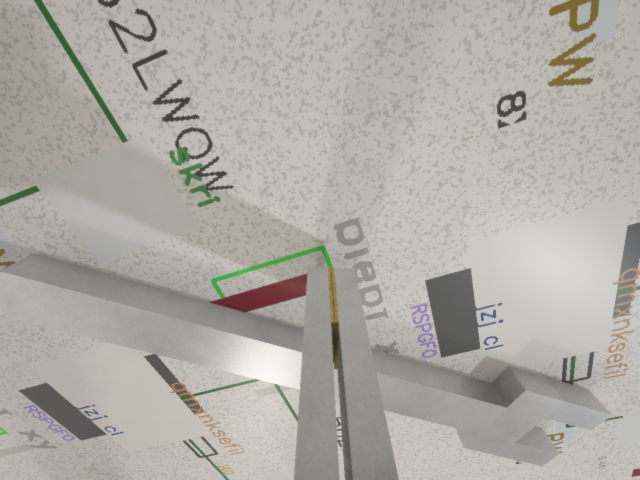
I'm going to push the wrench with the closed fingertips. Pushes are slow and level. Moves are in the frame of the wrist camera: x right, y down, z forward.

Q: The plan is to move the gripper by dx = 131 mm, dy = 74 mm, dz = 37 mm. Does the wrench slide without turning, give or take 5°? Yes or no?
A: No
